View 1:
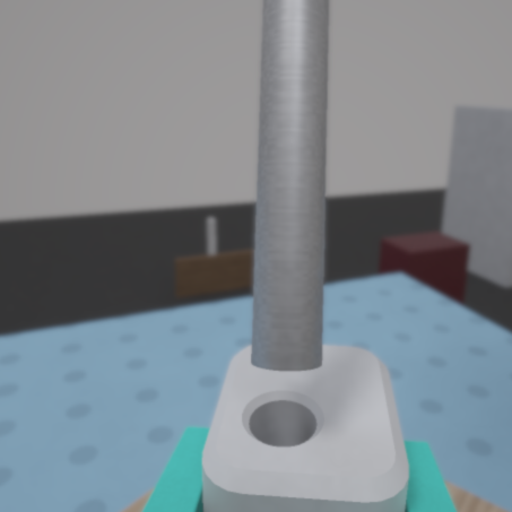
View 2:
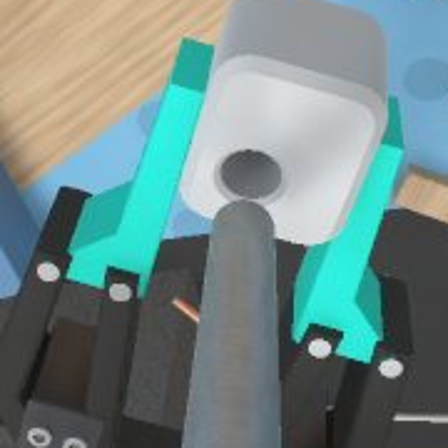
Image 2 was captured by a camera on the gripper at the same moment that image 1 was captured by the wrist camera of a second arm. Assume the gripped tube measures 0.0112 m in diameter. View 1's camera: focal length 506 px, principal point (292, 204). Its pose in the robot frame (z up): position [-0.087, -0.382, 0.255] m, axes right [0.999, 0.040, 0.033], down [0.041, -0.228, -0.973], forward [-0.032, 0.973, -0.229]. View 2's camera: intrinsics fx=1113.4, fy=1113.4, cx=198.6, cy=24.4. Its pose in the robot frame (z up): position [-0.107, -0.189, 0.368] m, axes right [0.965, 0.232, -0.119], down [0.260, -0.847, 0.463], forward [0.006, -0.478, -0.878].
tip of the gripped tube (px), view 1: (286, 362)
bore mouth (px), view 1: (283, 416)
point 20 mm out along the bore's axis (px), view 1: (286, 308)
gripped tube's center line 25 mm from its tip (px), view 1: (290, 203)
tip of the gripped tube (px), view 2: (243, 230)
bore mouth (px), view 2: (250, 178)
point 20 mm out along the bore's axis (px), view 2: (238, 253)
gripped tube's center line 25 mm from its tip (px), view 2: (240, 287)
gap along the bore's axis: 12 mm
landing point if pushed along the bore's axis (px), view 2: (249, 187)
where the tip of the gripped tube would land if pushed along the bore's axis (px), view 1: (284, 425)

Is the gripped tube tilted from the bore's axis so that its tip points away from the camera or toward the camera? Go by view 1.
toward

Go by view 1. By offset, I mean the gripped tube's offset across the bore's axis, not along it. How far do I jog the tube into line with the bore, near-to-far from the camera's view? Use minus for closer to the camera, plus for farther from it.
+2 mm

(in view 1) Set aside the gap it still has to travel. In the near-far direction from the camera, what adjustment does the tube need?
Move it farther from the camera.
